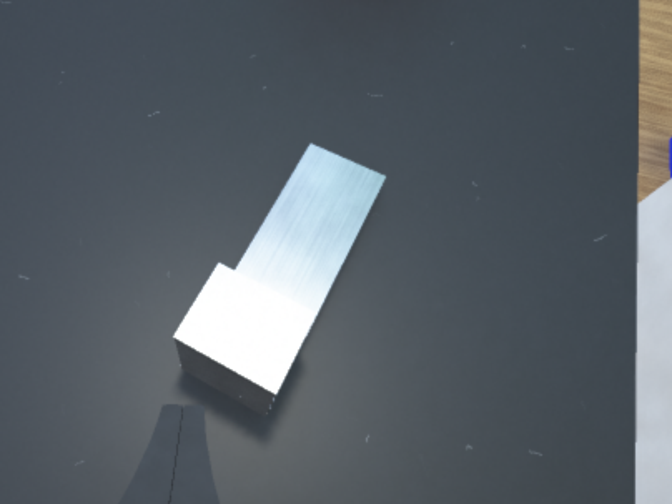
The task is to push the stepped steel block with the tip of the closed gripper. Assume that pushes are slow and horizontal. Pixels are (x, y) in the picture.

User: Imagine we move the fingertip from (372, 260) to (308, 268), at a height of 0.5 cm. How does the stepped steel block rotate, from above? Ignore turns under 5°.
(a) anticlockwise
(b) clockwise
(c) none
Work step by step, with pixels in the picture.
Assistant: In the picture, it goes mostly left.
The center of mass is at (271, 297). Projected to the push's height, it's at (268, 307).
The push's line passes above the center of mass.
Pushing left, above the center of mass, turns it counterclockwise.
Answer: a
